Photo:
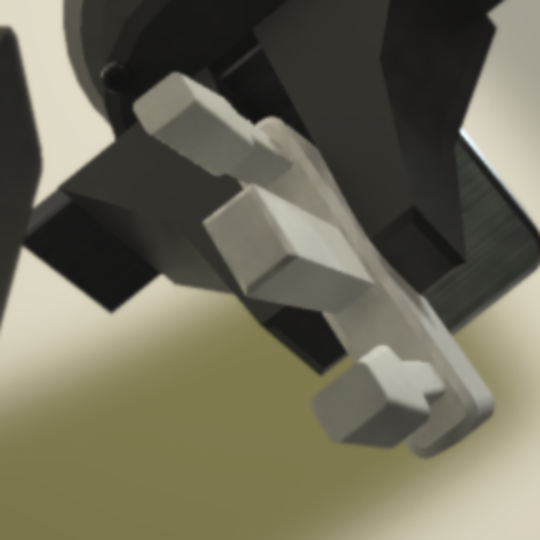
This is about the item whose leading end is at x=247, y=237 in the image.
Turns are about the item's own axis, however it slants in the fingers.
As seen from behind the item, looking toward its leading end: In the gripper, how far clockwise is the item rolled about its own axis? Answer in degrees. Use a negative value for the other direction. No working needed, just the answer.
0.7
